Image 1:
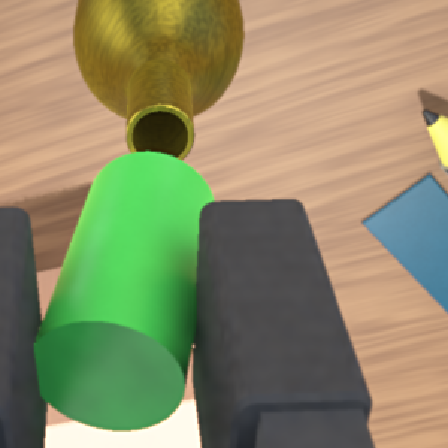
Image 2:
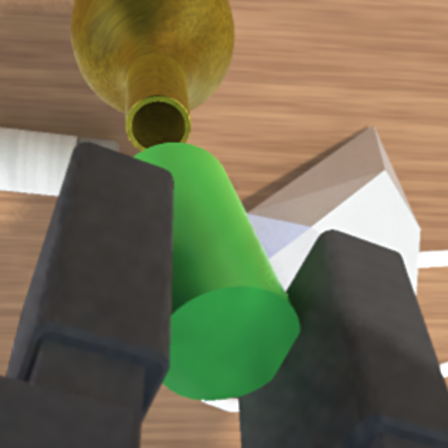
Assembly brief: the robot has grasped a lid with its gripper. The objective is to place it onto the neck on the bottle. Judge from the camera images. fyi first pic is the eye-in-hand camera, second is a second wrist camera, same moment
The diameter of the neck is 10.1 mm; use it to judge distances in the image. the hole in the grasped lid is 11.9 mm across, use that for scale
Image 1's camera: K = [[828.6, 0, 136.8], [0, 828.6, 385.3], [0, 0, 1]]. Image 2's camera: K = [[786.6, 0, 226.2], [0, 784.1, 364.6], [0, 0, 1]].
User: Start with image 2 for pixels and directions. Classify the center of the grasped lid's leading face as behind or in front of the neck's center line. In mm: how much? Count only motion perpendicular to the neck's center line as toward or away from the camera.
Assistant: 0.7 mm behind

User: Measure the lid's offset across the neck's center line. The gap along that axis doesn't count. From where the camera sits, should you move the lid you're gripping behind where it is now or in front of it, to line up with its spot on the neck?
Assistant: In front

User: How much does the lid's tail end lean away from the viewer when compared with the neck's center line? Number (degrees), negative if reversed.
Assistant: +1

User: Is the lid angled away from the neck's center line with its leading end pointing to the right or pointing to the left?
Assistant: Left

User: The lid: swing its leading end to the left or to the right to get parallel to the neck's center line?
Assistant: Right

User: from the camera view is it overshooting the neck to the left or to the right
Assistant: to the right

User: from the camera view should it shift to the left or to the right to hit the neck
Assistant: to the left

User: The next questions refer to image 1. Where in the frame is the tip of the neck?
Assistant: [160, 137]

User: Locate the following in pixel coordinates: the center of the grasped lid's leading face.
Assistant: [152, 207]

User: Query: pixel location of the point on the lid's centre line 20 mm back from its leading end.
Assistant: [125, 309]

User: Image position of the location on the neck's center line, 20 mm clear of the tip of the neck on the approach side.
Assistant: [161, 211]

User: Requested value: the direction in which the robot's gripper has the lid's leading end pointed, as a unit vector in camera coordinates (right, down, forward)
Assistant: [0.17, -0.72, 0.67]

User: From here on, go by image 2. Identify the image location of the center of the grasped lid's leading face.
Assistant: [170, 197]

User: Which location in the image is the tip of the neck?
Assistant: [158, 127]

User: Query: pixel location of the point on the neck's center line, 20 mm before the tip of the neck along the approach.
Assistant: [162, 195]

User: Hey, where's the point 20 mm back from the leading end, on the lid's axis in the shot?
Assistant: [203, 285]

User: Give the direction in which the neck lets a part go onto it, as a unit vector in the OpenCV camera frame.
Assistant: [-0.09, -0.68, 0.73]

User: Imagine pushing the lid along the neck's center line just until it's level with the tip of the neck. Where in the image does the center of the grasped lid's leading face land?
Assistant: [165, 131]

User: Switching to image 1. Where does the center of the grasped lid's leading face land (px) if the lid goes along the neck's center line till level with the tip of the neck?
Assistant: [152, 135]

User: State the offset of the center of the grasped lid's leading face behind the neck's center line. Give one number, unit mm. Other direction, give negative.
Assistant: -0.3
